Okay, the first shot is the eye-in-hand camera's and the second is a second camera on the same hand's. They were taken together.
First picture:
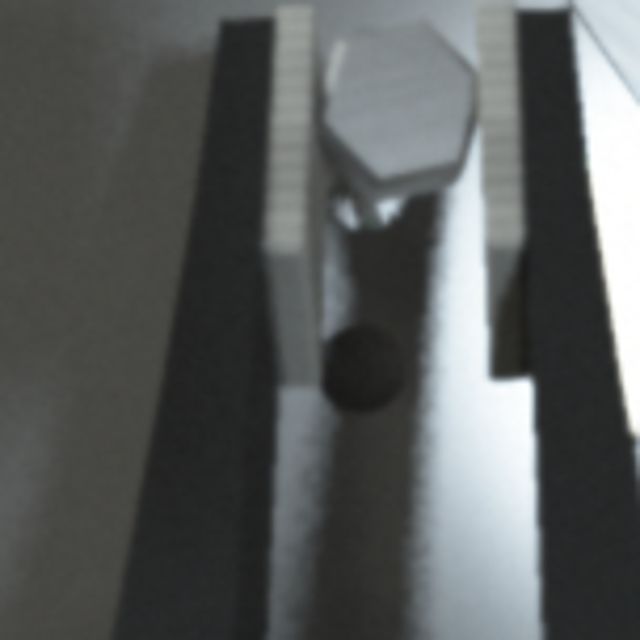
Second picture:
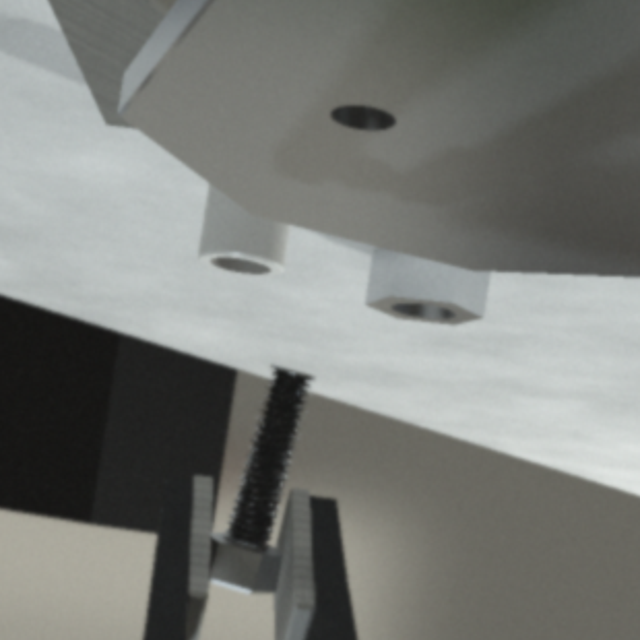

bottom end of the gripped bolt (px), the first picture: (368, 189)
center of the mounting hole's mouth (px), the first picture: (361, 370)
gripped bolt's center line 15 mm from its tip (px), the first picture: (385, 145)
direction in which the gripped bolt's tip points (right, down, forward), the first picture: [-0.07, 0.22, 0.97]
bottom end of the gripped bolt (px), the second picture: (293, 370)
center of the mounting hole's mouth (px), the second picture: (363, 118)
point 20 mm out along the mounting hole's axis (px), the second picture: (335, 298)
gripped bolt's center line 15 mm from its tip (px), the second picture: (261, 488)
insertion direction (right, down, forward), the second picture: [0.15, -0.99, 0.00]
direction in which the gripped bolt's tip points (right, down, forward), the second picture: [0.26, -0.95, -0.15]
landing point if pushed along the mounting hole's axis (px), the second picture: (327, 154)
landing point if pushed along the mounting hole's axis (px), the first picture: (374, 198)
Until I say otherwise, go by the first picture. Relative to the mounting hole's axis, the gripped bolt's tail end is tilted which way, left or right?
right
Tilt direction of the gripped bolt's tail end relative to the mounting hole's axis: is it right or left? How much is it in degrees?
5° right
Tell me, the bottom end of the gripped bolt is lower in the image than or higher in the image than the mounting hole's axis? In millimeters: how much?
13.7 mm higher
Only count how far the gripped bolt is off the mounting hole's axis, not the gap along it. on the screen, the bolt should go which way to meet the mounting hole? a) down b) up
a
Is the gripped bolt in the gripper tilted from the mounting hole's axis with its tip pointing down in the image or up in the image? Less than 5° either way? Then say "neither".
down
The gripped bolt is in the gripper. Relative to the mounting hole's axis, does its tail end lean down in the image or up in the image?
up
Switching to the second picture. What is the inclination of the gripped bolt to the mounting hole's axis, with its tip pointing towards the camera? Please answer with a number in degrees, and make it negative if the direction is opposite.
+8
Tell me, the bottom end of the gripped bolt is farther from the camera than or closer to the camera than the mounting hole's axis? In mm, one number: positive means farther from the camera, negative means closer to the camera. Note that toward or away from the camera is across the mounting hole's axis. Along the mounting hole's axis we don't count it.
+13.3
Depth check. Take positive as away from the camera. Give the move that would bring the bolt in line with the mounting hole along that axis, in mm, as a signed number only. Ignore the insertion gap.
-13.3
